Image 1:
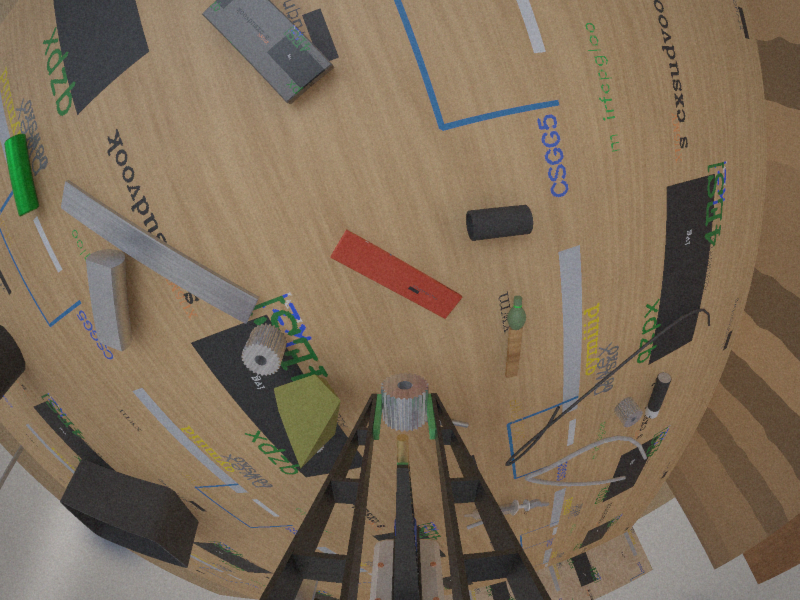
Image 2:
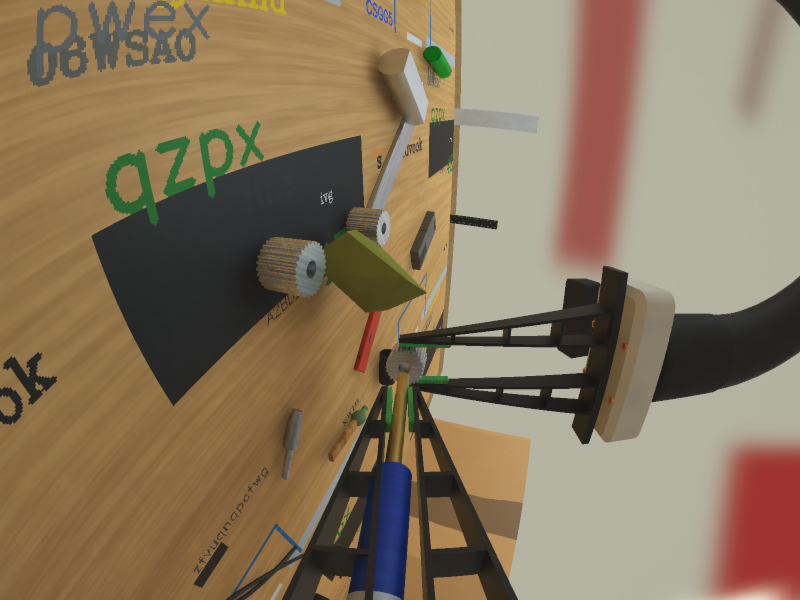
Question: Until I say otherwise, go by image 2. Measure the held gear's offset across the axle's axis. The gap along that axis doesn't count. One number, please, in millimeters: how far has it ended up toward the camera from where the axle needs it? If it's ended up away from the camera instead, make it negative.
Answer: -1.5 mm
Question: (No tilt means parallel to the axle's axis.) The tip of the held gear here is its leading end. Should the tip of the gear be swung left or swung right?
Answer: It should be swung right.
